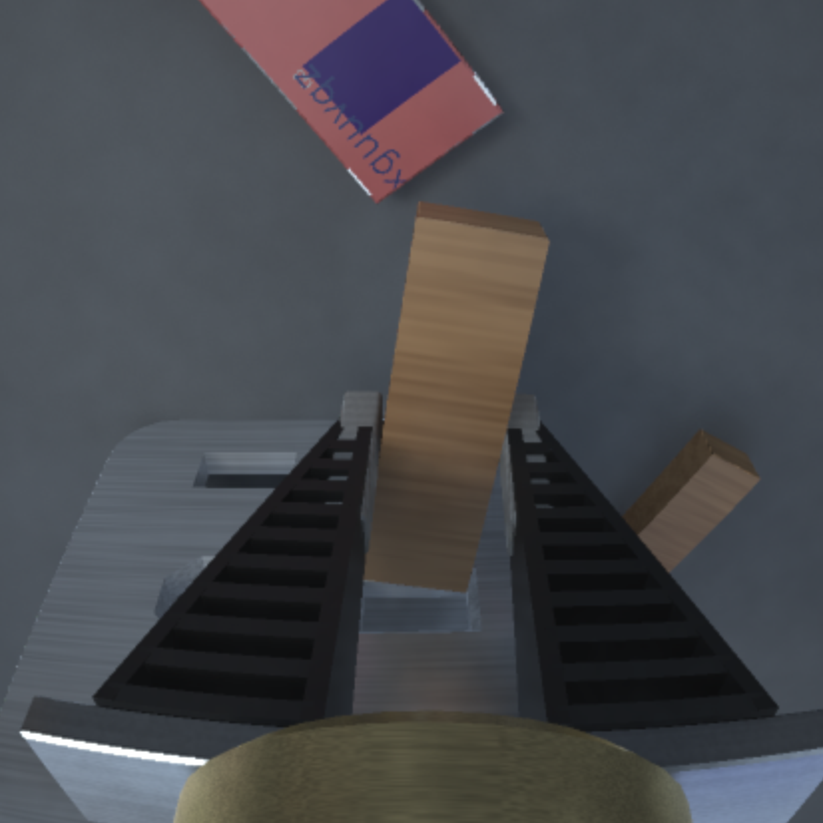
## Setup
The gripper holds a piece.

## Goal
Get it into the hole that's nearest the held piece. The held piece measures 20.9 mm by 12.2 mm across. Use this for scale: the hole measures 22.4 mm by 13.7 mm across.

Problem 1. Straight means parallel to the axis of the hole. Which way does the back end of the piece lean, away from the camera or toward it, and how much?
Away from the camera, 7 degrees.

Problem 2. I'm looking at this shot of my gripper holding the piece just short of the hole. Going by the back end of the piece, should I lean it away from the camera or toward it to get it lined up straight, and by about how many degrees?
Toward the camera, 7°

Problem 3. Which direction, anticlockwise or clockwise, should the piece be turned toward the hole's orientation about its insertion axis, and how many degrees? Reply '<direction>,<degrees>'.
anticlockwise,3

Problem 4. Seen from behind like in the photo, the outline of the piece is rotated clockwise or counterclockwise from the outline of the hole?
clockwise

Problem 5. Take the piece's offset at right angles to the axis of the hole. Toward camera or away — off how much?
3.1 mm away from the camera.

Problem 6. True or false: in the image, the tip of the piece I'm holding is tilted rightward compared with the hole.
False
